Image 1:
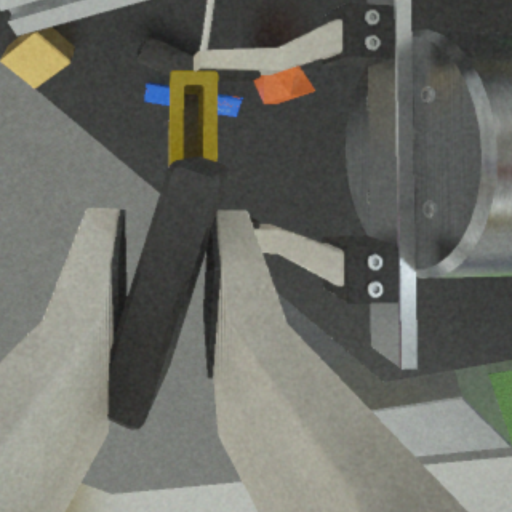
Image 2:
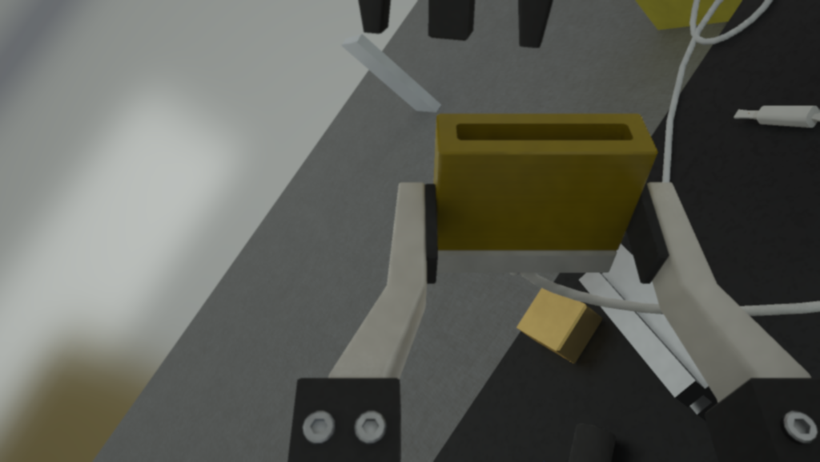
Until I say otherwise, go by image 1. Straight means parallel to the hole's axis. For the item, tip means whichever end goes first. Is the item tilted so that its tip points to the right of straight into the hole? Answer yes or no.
yes
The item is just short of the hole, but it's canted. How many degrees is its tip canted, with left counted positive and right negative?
-11.0°
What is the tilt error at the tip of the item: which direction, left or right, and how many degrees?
Right, 11.0°
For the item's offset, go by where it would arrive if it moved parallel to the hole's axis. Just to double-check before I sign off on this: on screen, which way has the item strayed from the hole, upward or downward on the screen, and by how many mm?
Downward, 20.1 mm
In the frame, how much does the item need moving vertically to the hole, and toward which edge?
20.1 mm, toward the top edge
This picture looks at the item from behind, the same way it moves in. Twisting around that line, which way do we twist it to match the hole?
Counterclockwise.
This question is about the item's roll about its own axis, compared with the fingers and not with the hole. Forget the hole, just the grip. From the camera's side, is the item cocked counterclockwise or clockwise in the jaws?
clockwise
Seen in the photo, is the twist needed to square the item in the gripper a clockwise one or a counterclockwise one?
It's a counterclockwise twist.
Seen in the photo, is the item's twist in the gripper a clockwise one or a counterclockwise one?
It's a clockwise twist.
